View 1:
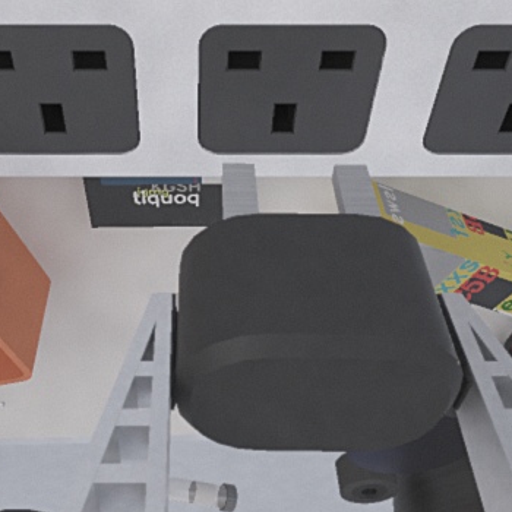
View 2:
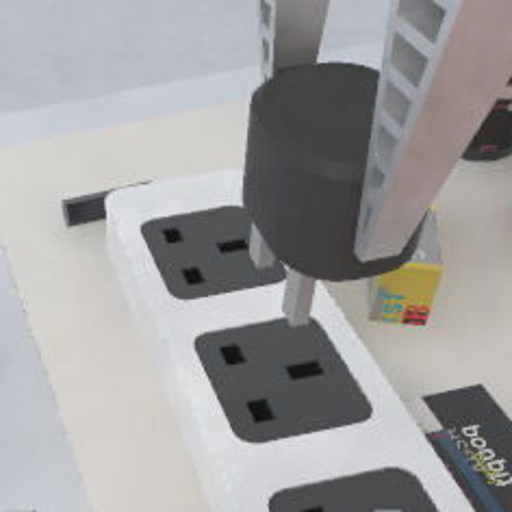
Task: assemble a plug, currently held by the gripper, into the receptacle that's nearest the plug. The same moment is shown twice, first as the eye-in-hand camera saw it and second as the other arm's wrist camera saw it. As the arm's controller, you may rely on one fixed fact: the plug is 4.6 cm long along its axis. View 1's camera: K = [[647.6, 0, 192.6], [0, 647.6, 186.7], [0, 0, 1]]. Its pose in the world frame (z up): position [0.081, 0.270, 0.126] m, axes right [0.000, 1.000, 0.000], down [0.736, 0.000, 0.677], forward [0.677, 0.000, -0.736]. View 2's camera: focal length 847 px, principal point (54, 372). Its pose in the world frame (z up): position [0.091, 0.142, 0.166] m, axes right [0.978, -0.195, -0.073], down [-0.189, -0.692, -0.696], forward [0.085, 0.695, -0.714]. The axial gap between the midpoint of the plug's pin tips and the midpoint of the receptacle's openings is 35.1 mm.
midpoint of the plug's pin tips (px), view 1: (288, 204)
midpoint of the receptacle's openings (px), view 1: (286, 94)
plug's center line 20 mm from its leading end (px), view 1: (298, 278)
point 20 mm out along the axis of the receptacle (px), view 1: (296, 146)
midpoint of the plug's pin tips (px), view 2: (314, 281)
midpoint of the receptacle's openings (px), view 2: (279, 374)
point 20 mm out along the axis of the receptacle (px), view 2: (288, 321)
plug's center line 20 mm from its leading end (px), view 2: (326, 214)
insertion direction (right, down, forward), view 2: [0.07, 0.70, 0.71]
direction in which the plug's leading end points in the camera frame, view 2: [0.08, 0.68, 0.72]
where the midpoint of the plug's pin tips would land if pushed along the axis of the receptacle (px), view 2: (295, 379)
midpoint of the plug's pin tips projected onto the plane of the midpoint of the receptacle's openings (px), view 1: (273, 106)

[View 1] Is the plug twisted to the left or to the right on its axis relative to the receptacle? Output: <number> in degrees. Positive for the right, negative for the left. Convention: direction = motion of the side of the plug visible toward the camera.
0

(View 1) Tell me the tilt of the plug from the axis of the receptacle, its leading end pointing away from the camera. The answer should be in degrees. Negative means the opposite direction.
1

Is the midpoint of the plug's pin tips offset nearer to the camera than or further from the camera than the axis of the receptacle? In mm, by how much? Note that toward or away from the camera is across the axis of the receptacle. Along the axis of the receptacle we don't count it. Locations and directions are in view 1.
further, 2.7 mm

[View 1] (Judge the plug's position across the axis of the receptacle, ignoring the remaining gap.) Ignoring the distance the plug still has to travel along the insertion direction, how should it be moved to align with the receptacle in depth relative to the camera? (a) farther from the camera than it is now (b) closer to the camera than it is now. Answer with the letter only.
b
